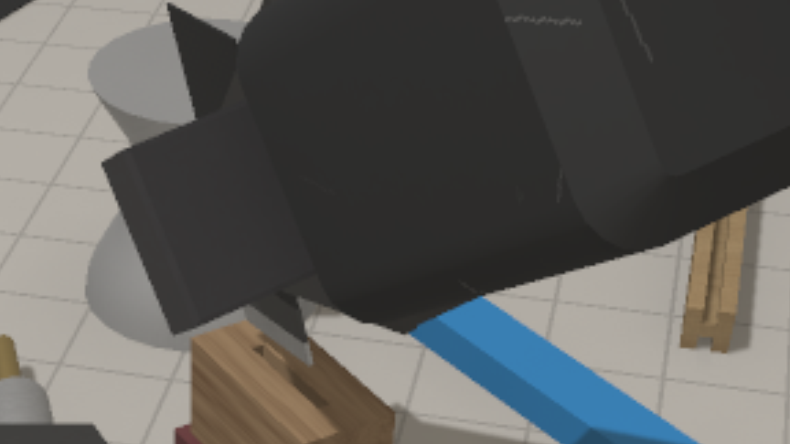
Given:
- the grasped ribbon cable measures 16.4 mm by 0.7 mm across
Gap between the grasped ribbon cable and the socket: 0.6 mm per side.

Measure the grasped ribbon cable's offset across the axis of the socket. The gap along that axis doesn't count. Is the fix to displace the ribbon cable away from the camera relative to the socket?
No
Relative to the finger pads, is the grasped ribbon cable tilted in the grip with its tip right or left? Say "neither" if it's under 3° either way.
Right
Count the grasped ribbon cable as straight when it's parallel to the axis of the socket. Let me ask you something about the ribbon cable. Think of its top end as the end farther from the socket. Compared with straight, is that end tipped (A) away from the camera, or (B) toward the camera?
B
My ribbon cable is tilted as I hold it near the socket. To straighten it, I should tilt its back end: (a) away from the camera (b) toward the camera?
a
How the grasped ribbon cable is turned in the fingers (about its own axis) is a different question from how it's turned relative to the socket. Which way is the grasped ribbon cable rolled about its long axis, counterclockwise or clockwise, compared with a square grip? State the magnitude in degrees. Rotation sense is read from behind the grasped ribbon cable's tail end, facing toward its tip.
1° clockwise
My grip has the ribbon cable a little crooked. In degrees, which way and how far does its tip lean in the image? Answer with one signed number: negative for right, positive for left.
-13°
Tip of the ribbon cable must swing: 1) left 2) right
1
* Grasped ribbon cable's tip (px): (279, 341)
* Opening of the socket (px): (290, 373)
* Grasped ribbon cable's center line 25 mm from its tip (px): (243, 196)
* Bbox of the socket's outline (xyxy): [252, 342, 329, 406]
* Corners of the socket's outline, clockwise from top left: (252, 346), (263, 342), (329, 402), (318, 406)
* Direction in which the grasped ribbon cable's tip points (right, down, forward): [0.27, 0.71, 0.65]
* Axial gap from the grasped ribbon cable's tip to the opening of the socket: 3.7 mm
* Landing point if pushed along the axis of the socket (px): (278, 363)
